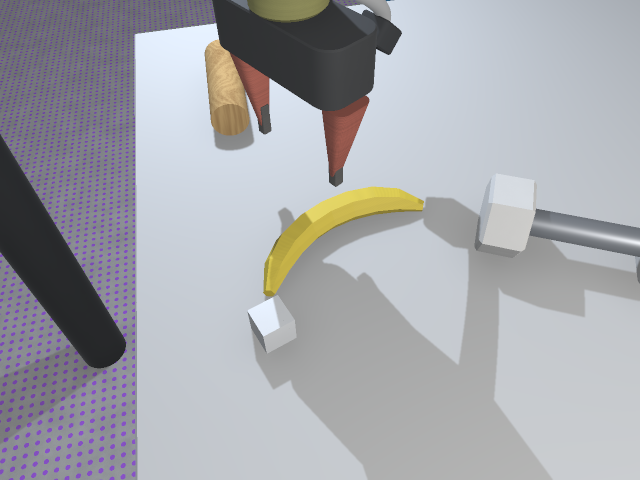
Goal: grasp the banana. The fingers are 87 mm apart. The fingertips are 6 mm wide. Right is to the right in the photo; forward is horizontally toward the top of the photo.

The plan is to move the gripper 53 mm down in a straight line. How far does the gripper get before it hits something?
About 37 mm
